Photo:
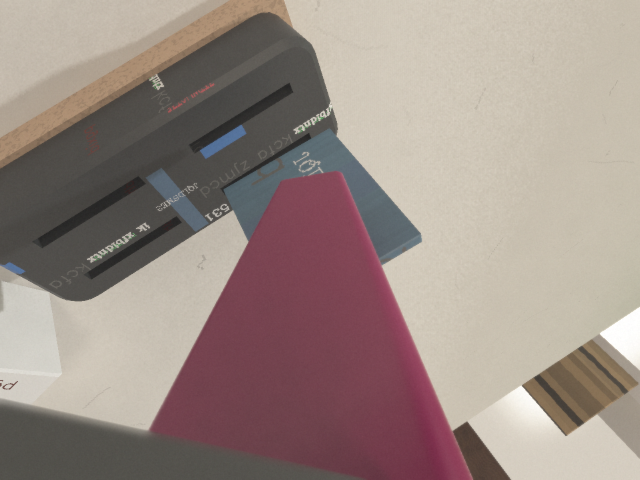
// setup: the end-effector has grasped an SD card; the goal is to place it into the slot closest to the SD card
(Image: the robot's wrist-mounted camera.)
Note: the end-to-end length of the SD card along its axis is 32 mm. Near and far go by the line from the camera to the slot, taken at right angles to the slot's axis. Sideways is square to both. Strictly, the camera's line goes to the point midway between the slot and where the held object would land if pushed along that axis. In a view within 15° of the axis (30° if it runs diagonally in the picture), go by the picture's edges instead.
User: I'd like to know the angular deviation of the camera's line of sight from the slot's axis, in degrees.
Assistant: 36 degrees

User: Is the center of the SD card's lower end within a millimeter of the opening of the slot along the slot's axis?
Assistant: No

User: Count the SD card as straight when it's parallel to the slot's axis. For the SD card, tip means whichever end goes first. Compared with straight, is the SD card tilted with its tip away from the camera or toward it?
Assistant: It's tilted with its tip away from the camera.

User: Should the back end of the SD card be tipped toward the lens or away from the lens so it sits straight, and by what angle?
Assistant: Away from the lens, 3°

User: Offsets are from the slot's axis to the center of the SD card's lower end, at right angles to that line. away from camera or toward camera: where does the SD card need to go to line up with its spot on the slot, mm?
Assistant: toward camera, 3.8 mm

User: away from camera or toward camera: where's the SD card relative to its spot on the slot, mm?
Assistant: away from camera, 3.8 mm

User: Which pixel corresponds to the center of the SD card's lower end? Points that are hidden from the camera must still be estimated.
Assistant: (278, 161)

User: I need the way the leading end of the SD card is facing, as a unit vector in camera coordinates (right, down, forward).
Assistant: [-0.41, -0.67, 0.61]

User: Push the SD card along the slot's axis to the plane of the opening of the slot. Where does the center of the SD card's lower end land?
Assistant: (252, 128)

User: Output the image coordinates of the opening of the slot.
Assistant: (241, 118)

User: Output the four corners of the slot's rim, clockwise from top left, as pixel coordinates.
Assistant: (188, 145), (289, 82), (293, 92), (194, 153)

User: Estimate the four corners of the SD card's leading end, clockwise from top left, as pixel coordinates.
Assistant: (222, 188), (329, 127), (331, 135), (227, 195)

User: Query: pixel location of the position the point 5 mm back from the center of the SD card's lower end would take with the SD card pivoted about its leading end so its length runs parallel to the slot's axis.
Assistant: (289, 176)

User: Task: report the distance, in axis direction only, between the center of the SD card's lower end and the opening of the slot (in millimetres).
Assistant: 12.8 mm

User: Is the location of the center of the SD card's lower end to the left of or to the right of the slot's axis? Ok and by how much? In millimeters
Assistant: Right, 0.5 mm

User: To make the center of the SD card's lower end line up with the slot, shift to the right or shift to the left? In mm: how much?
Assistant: Left, 0.5 mm

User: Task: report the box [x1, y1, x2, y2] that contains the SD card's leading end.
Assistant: [222, 127, 331, 195]

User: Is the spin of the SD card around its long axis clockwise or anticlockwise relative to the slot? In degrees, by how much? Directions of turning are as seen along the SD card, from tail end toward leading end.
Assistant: 0 degrees

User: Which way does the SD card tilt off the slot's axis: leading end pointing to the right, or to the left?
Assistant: Right

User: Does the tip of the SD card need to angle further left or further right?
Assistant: Further left
